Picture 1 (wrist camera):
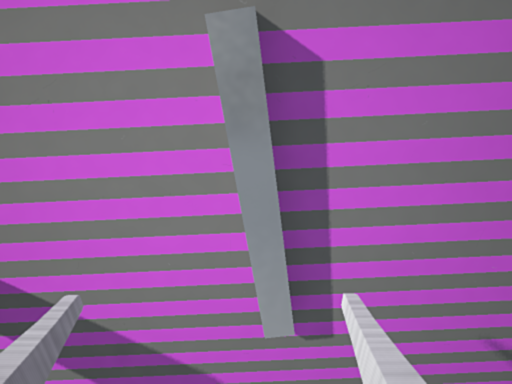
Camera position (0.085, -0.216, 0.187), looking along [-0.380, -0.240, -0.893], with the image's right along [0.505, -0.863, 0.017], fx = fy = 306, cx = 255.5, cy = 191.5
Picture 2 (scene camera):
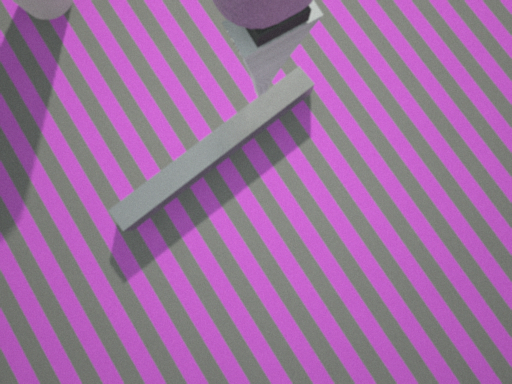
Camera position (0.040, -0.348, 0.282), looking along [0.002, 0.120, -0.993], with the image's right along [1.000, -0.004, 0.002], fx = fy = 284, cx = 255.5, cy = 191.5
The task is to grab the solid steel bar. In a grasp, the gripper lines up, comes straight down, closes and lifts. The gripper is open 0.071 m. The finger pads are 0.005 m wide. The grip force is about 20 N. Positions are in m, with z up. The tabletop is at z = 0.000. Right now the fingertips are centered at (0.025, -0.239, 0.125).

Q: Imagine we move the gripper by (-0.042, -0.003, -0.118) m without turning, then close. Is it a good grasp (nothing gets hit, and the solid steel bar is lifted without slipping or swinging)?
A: No

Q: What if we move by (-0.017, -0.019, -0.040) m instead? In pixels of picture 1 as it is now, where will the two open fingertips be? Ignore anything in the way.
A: (161, 271) and (328, 270)
